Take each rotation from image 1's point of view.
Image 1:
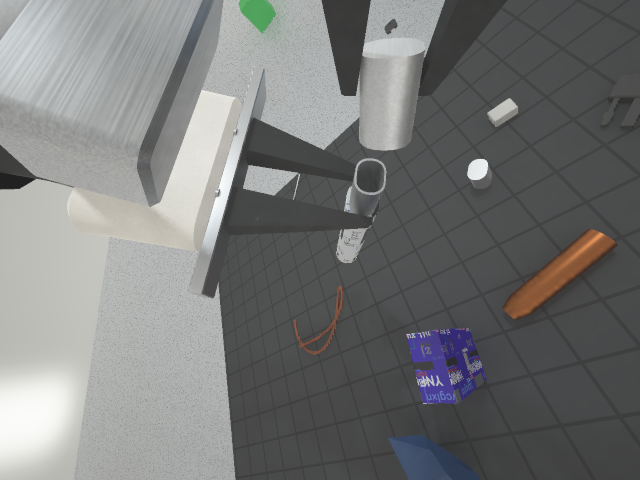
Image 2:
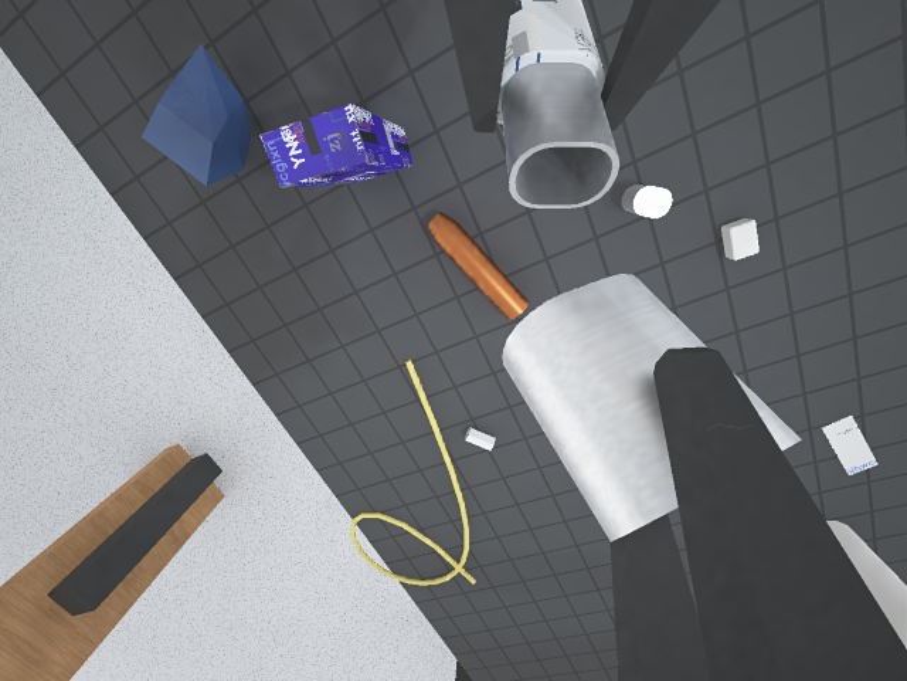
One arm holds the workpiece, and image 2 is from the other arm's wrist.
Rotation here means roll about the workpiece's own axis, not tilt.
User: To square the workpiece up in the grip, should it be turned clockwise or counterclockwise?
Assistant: counterclockwise
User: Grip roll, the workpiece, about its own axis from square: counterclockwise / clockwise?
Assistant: clockwise
